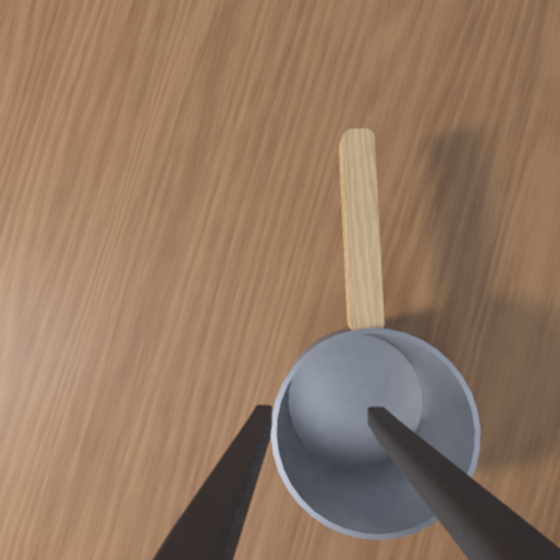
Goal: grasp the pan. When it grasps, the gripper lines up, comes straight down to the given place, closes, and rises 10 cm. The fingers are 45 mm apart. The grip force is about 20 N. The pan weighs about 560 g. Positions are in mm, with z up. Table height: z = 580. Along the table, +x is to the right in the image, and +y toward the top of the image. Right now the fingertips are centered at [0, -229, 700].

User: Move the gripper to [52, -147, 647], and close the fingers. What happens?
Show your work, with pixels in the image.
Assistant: Open fingertips: [356, 256] and [426, 256]
Their height above the table: 67 mm
Way in: clear.
Between the pads: nothing. They close 6 mm short of it.
Answer: The fingers miss it, and close on air.
